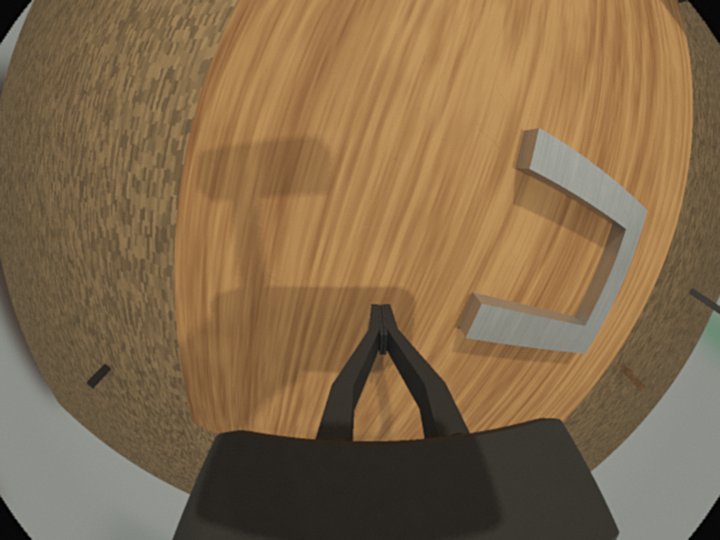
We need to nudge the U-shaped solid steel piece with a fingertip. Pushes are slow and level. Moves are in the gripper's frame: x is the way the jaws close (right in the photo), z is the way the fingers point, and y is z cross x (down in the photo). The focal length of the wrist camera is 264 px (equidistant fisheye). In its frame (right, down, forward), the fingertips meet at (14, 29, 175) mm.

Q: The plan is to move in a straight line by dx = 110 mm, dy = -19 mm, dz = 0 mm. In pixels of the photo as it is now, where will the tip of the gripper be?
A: (529, 286)

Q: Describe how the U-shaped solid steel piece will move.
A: It slides along with almost no turn.
